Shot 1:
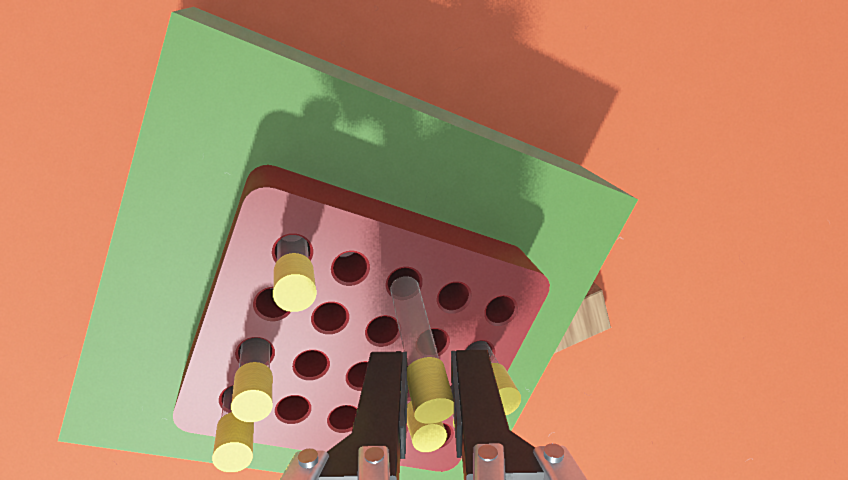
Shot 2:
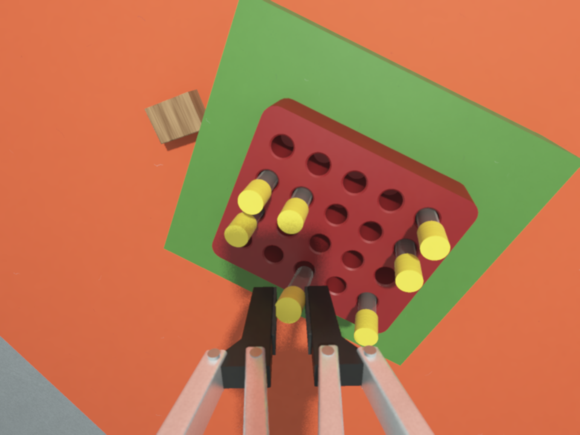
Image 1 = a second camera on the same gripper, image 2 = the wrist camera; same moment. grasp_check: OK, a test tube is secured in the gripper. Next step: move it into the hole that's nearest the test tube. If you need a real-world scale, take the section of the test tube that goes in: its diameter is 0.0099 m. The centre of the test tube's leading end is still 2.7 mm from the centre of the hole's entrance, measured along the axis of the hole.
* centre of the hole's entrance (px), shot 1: (404, 283)
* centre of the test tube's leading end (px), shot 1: (404, 285)
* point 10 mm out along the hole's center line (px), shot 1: (410, 297)
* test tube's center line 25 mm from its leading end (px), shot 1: (417, 341)
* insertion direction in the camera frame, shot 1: [-0.23, -0.39, 0.89]
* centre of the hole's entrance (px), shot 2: (304, 270)
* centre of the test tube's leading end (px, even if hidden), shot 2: (304, 274)
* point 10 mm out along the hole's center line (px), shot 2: (301, 280)
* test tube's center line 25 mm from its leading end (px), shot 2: (297, 289)
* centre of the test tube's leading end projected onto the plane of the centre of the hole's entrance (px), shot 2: (305, 271)
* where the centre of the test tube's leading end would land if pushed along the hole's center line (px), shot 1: (402, 282)
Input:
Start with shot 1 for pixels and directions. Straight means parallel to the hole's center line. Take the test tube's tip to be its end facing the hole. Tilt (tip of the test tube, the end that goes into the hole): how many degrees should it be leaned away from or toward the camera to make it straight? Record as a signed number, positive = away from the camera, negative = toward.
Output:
15°
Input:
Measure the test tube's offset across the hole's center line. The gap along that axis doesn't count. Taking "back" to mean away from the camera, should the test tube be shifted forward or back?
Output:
back
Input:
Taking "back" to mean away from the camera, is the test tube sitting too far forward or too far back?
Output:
too far forward
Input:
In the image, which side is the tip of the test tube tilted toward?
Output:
Right
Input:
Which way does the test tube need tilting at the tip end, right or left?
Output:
Left
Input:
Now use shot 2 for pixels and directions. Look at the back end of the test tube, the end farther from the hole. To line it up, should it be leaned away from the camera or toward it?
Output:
Away
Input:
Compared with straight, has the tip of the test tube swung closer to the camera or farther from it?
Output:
farther
